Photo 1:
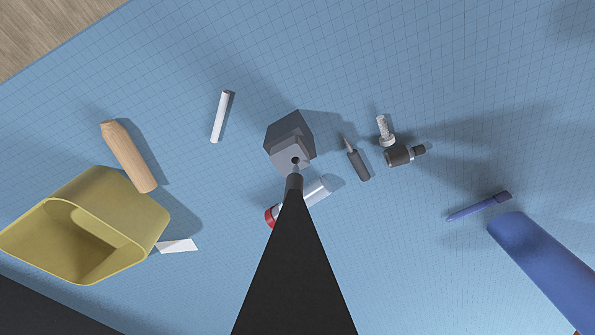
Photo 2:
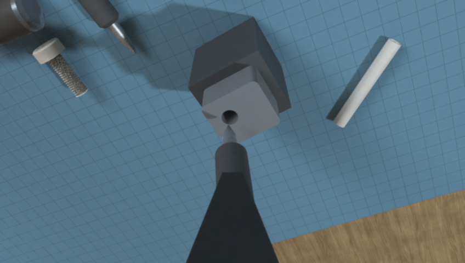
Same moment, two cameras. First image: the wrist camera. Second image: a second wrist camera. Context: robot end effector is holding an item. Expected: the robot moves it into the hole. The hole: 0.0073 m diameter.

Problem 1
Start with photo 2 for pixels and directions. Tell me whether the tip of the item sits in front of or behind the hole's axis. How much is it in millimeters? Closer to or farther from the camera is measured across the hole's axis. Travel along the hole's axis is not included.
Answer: behind, 0.6 mm
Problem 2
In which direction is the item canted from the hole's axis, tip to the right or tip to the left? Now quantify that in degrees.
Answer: left, 3°
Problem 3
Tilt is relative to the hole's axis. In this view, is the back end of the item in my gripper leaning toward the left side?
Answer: No
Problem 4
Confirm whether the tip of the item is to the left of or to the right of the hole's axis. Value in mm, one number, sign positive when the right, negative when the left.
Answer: -0.6
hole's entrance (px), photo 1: (295, 160)
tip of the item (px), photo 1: (296, 163)
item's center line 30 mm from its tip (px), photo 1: (294, 187)
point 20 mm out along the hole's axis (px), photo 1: (295, 174)
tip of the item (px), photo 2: (228, 125)
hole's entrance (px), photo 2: (229, 117)
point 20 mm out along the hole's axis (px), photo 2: (229, 144)
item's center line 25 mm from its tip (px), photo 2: (231, 161)
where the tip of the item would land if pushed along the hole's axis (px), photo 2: (228, 118)
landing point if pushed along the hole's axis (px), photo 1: (296, 159)
